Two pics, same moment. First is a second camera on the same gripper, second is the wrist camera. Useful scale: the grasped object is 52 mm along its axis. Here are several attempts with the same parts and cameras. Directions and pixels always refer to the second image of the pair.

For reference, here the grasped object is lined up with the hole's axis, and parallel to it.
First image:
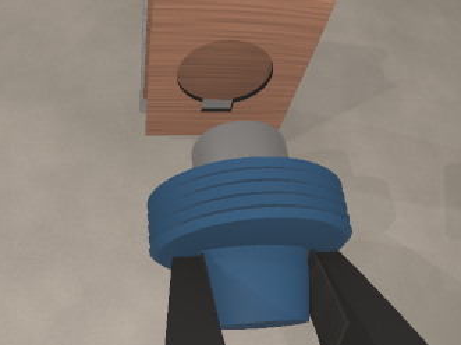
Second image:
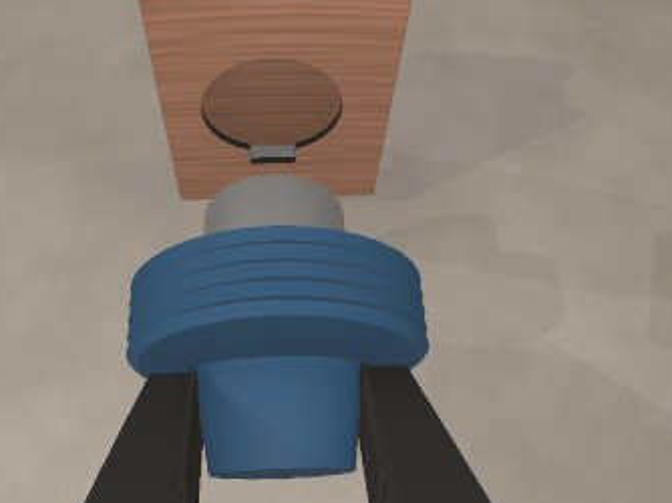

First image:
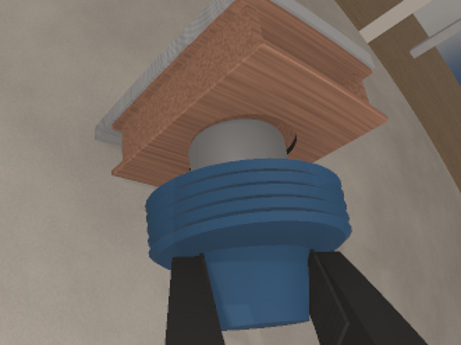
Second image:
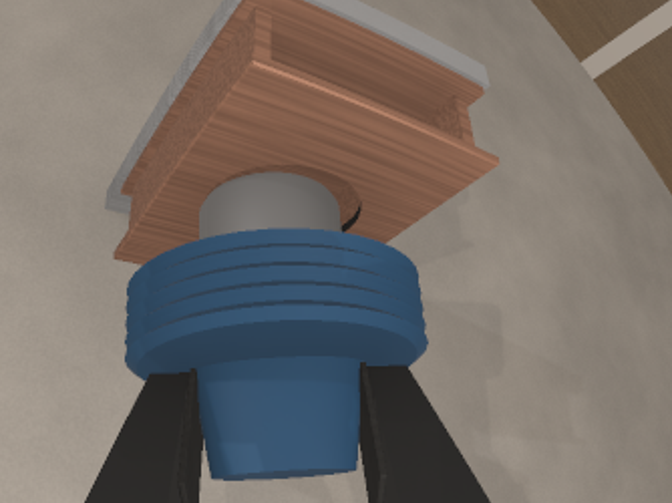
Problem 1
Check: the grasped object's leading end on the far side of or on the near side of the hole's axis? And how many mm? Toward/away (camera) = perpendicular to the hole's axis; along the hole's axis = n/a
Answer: 1.4 mm to the near side
